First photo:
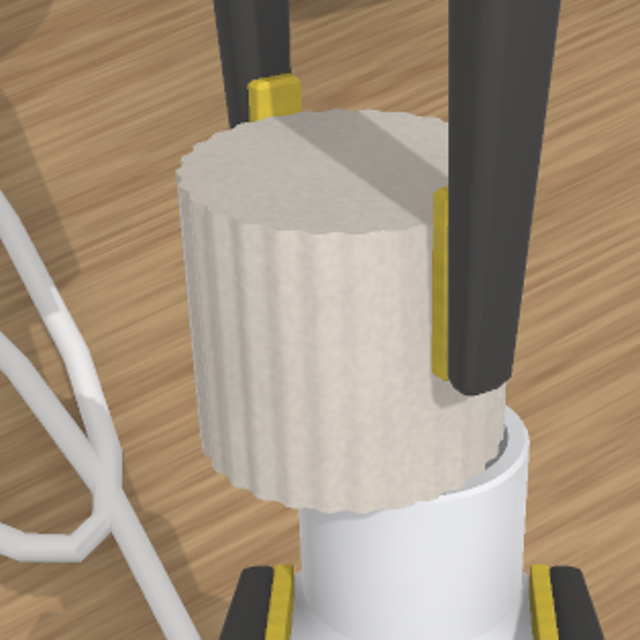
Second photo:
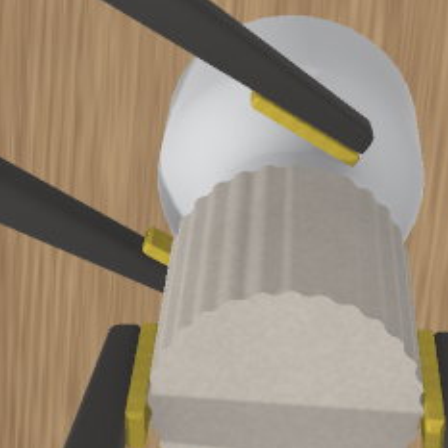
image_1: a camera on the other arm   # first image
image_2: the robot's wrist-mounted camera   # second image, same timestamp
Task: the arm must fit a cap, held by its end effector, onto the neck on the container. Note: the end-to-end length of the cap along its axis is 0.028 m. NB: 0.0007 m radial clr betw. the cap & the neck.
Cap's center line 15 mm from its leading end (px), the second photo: [287, 337]
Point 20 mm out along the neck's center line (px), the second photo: [285, 394]
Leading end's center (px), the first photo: [352, 426]
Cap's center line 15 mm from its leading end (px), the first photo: [349, 293]
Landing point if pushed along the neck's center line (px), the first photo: [353, 453]
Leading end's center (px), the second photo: [289, 268]
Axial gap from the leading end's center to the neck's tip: 3.2 mm
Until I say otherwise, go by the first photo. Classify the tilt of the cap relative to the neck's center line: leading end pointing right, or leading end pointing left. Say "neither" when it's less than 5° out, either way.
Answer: neither
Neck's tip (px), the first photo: [412, 433]
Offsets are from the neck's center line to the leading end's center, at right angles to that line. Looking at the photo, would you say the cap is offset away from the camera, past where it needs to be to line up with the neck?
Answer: No
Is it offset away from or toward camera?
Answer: Toward
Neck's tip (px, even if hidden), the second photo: [287, 300]
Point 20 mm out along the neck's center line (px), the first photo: [413, 259]
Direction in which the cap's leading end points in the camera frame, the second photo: [0.00, -0.50, 0.86]
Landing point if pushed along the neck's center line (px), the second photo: [289, 254]
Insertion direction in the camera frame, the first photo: [0.00, 0.84, 0.54]
